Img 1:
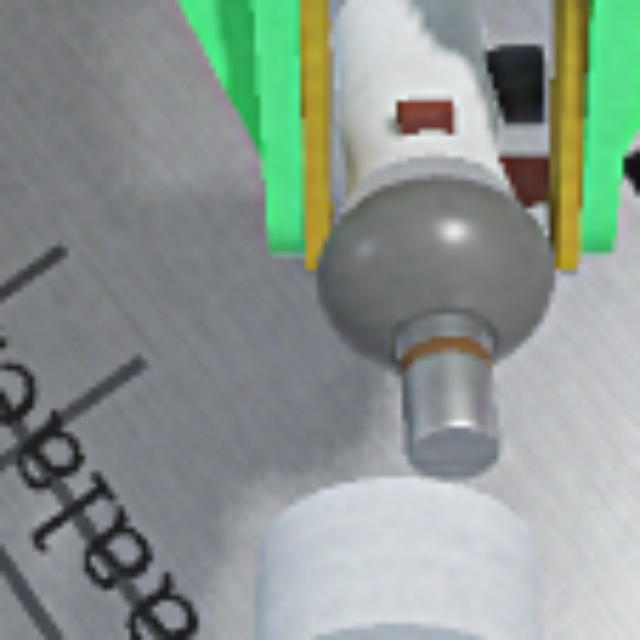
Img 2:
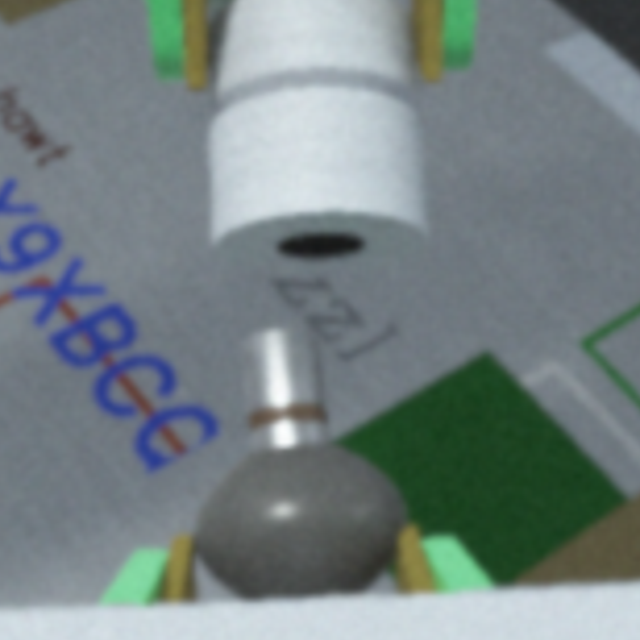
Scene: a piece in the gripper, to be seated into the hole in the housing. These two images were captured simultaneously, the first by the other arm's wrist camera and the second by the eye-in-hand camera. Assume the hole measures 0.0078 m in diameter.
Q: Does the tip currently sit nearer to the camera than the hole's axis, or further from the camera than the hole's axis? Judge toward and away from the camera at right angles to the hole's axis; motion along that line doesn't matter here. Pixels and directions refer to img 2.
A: nearer
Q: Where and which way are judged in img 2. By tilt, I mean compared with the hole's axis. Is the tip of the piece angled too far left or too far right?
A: Too far left
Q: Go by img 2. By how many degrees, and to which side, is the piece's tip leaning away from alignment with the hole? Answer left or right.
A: 3.8 degrees, left
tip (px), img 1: (454, 454)
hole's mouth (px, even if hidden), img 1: (398, 562)
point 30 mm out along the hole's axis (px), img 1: (398, 256)
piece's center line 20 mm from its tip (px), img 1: (433, 253)
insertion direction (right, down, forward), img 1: [0.00, 0.86, -0.52]
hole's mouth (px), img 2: (320, 245)
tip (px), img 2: (279, 338)
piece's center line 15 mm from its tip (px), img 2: (297, 503)
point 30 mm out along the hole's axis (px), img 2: (334, 574)
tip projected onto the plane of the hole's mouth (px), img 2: (275, 244)
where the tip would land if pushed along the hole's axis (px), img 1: (456, 553)
